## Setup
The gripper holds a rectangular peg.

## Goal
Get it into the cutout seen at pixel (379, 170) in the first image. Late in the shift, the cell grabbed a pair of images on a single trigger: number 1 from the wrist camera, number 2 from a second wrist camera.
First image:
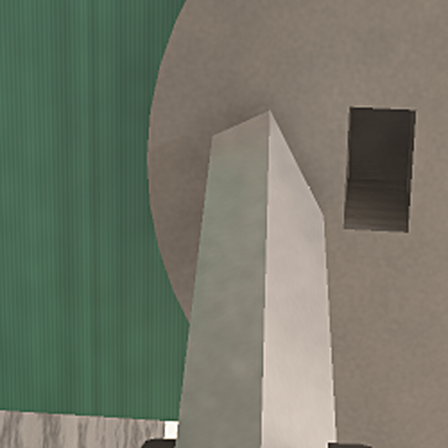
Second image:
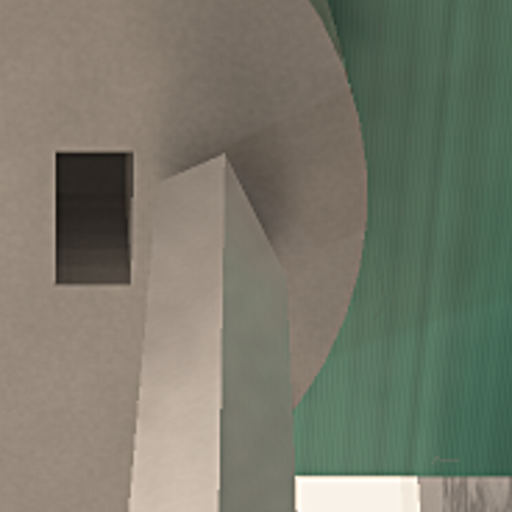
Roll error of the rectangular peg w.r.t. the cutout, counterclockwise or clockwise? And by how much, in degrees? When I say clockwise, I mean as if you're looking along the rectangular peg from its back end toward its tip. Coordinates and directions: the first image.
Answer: 27° counterclockwise
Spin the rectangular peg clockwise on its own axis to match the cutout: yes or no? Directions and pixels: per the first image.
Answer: yes
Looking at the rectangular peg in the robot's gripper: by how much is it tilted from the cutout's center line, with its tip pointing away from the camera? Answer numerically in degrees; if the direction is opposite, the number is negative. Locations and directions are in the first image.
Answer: -4
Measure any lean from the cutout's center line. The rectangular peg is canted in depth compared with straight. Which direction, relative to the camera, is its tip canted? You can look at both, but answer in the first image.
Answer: Toward the camera
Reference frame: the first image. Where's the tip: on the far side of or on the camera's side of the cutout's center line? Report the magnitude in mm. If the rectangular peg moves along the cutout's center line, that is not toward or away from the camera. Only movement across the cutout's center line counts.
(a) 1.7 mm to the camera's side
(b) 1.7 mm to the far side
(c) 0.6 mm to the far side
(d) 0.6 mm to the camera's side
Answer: b
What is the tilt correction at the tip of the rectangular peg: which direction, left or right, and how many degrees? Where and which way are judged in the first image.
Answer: Right, 4°
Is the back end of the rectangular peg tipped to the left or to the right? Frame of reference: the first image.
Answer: right
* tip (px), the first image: (268,176)
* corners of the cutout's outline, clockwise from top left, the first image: (349,106), (416,110), (408,232), (343,229)
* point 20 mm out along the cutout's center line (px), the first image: (377,224)
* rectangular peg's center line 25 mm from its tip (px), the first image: (266,267)
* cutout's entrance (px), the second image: (93,219)
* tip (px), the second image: (222,230)
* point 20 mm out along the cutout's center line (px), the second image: (96,316)
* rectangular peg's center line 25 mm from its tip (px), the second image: (220,335)
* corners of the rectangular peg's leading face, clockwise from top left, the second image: (157,182), (224,153), (286,277), (220,305)
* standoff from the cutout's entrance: 3.2 mm
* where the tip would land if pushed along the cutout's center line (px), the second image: (220,215)
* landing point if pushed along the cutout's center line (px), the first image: (270,168)
